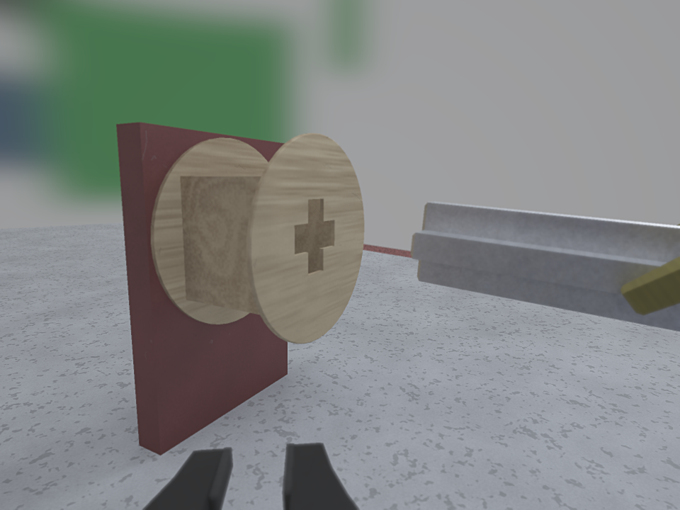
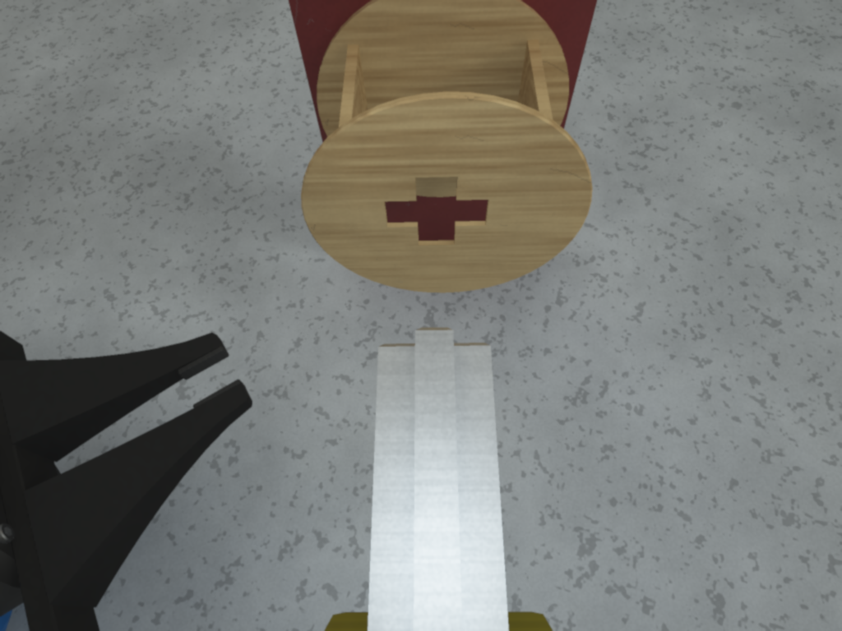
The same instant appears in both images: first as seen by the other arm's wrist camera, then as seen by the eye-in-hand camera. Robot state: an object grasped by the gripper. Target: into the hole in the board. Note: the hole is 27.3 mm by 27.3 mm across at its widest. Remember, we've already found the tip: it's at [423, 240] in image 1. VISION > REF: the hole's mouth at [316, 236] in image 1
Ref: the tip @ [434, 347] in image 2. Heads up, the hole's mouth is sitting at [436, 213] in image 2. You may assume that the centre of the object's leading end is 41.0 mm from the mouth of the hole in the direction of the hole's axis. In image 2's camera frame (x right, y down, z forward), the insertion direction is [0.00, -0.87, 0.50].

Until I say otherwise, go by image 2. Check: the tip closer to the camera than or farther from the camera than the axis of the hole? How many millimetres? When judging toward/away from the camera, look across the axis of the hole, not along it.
closer, 2 mm

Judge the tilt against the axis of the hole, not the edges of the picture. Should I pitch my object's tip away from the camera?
Yes.

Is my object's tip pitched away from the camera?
No.

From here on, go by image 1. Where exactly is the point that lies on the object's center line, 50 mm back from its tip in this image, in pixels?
[606, 267]

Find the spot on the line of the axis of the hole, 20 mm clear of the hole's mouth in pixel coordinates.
[365, 240]

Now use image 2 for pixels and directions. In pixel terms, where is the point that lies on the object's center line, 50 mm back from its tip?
[437, 596]

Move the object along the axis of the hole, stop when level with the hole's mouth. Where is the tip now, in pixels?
[432, 209]

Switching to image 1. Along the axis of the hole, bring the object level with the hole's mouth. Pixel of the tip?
[314, 232]

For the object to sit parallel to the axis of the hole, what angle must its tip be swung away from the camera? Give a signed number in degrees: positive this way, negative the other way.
0.4
